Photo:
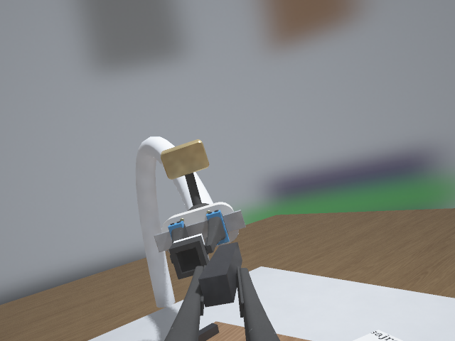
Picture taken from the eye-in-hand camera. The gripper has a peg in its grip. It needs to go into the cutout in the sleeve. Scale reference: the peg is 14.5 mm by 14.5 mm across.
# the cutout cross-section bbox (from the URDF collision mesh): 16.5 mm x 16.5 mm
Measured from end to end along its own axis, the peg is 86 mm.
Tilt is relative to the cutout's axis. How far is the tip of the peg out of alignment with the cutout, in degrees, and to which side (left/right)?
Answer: 7 degrees, right
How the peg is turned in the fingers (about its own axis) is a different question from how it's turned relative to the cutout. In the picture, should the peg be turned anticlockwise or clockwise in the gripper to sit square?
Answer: clockwise
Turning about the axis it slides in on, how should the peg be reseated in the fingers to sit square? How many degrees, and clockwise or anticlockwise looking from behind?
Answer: 15 degrees clockwise
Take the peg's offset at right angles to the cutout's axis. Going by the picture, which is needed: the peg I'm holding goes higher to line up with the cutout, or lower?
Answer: lower
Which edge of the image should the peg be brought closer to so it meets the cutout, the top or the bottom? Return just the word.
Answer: bottom
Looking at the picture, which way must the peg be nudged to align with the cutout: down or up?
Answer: Down
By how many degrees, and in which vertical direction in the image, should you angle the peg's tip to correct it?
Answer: 2° up
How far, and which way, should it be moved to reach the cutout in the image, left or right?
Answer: 32.7 mm left
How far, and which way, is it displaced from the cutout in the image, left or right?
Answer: 32.7 mm right
